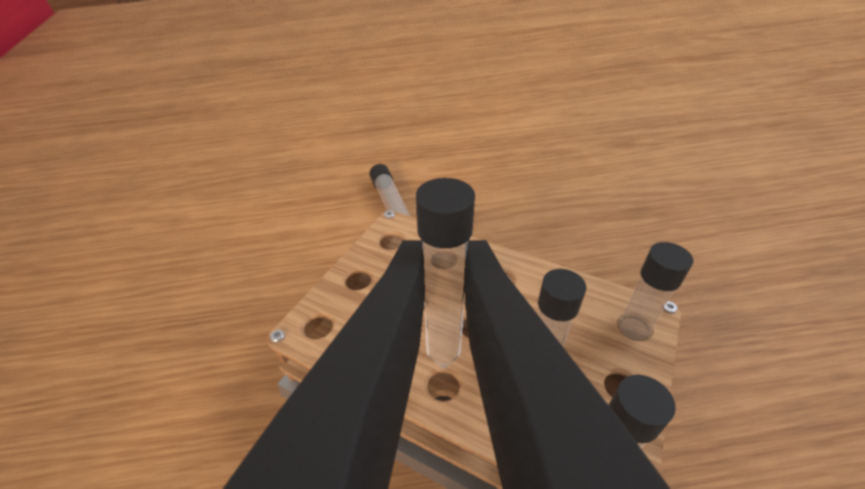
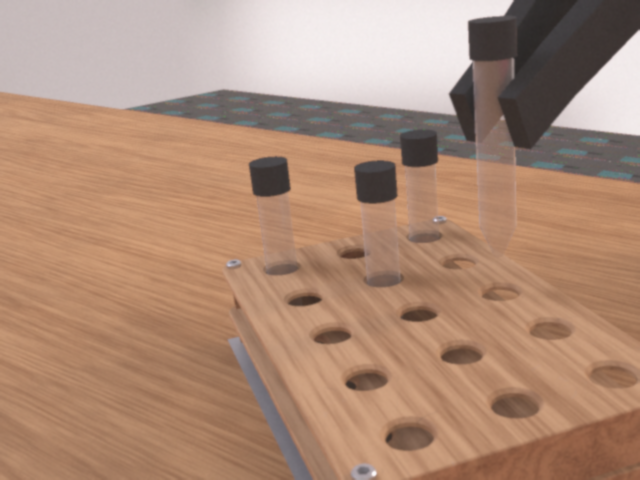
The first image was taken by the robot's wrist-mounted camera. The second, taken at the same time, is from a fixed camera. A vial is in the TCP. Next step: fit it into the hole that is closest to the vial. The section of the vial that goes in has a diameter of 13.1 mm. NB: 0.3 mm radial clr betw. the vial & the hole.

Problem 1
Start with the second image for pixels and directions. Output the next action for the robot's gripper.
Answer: It's lined up and straight, so slide it straight in.
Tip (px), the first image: (443, 365)
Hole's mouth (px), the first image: (443, 384)
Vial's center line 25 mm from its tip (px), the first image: (443, 327)
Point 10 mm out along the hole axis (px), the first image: (443, 371)
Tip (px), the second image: (498, 255)
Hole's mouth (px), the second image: (499, 291)
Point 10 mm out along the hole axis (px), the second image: (499, 266)
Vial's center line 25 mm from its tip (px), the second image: (496, 190)
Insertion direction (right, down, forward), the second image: [0.10, 0.92, 0.37]
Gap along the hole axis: 15 mm
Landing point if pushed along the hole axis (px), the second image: (499, 291)
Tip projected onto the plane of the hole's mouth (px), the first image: (443, 383)
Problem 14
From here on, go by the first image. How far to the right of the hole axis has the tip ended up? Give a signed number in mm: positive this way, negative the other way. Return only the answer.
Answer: 0
